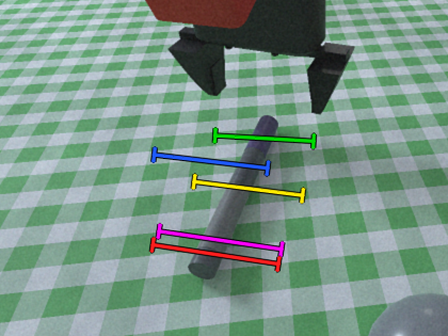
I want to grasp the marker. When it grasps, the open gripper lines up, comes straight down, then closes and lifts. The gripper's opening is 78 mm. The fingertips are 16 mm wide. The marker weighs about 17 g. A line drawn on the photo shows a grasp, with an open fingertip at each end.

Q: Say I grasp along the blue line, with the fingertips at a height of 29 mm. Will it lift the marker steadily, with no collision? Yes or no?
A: No
